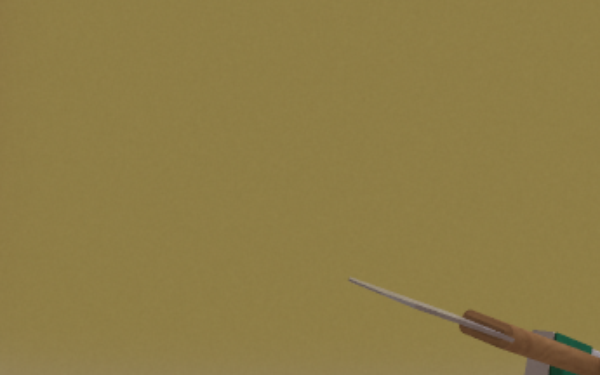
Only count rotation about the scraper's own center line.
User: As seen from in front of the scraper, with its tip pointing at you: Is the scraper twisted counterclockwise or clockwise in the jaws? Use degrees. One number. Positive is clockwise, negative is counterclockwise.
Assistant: 14.0
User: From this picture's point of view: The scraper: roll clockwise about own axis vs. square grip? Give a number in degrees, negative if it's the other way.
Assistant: 14.0
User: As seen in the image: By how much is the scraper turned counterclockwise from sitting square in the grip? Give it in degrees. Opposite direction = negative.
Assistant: -14.0
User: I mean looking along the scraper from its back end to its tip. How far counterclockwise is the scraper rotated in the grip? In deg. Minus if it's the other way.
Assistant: 14.0
